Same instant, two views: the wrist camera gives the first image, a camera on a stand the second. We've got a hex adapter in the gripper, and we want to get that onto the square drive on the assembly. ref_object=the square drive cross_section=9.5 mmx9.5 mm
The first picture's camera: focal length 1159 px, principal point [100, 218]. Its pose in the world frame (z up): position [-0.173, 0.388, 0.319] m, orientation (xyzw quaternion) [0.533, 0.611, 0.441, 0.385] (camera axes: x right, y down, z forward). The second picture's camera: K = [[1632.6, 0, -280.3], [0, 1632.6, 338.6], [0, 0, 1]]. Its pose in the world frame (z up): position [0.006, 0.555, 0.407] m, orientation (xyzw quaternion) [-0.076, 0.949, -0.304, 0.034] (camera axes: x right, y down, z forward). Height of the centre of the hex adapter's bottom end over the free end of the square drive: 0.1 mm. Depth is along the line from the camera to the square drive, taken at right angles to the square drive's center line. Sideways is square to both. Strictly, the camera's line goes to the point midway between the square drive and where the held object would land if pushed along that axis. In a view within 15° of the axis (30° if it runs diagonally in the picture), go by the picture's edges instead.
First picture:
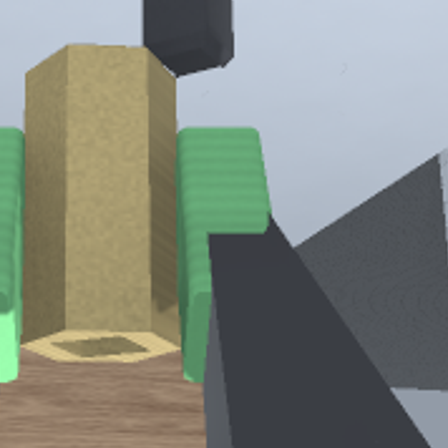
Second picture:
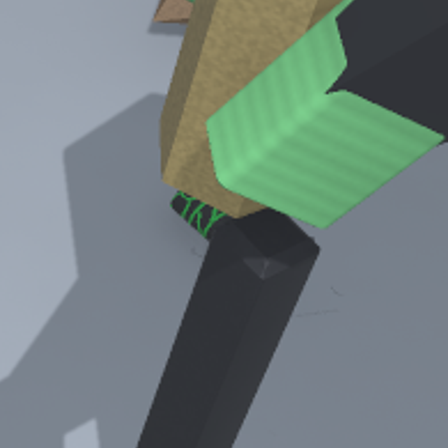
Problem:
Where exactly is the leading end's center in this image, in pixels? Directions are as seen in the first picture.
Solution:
[101, 73]

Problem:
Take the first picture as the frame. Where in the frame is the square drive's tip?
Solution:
[189, 62]

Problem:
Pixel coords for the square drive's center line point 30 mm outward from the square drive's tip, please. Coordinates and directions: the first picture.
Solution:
[195, 280]

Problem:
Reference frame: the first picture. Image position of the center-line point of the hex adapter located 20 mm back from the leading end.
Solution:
[101, 213]

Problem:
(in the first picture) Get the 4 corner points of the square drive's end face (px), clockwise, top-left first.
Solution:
[149, 58], [203, 44], [228, 67], [176, 80]

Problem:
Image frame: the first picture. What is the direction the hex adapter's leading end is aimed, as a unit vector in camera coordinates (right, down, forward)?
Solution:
[0.00, -0.95, 0.32]

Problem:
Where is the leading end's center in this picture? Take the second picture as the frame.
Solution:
[230, 158]

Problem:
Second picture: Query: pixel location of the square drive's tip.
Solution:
[270, 231]

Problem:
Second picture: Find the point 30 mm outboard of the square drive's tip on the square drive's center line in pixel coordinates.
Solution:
[341, 54]

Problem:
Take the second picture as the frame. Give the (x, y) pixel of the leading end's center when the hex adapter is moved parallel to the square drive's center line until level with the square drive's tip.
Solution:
[230, 159]

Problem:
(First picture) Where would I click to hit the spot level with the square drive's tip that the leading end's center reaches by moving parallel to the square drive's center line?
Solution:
[101, 72]

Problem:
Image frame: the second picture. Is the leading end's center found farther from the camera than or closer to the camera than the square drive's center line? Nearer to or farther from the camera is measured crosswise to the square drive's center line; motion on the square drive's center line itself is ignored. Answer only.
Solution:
farther

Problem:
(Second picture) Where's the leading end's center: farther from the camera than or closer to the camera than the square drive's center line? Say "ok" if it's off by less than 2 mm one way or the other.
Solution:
farther

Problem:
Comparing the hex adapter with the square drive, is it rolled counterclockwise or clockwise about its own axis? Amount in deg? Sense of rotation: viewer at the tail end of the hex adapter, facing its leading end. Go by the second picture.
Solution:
6° clockwise
